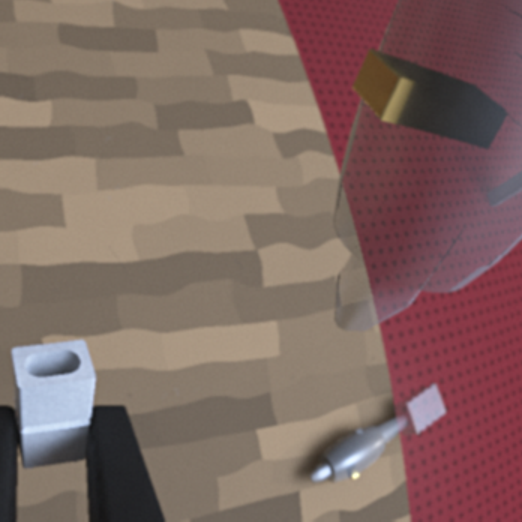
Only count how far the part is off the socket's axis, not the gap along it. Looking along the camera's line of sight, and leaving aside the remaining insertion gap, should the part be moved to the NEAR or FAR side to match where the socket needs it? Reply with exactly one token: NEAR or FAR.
FAR
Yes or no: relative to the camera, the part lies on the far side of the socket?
No
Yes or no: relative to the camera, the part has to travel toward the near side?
No
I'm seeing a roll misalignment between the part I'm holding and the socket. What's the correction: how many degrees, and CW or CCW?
10° CCW
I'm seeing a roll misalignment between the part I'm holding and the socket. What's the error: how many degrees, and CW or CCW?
10° CW
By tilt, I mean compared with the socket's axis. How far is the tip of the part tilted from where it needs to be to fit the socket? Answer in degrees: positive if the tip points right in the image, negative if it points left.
-10°
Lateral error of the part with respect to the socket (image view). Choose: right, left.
Right
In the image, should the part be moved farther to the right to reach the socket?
No
